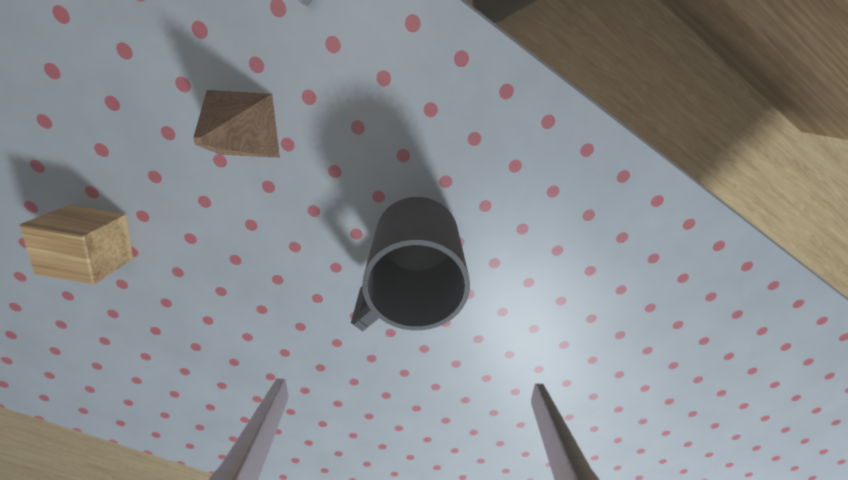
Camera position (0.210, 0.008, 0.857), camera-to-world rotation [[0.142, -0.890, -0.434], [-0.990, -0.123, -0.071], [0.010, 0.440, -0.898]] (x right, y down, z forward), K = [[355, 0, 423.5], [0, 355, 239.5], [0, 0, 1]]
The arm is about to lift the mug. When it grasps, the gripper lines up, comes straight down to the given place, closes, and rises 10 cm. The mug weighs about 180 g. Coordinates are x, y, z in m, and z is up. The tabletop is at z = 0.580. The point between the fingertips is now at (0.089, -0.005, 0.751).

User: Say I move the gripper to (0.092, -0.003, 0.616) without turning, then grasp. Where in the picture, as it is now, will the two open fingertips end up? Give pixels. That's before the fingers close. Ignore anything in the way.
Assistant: (343, 238) and (479, 242)

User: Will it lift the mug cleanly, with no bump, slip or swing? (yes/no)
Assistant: yes

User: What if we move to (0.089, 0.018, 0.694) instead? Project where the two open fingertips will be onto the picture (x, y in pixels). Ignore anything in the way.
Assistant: (278, 300) and (463, 304)

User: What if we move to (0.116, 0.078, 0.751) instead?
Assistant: (53, 313) and (336, 319)

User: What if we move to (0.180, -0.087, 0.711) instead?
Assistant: (511, 174) and (750, 181)

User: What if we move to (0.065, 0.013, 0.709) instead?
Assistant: (280, 352) and (467, 355)

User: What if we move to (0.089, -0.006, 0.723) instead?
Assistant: (306, 341) and (517, 345)

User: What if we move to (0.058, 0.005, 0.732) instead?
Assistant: (280, 398) and (486, 402)

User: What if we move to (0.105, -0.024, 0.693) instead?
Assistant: (356, 283) and (543, 287)
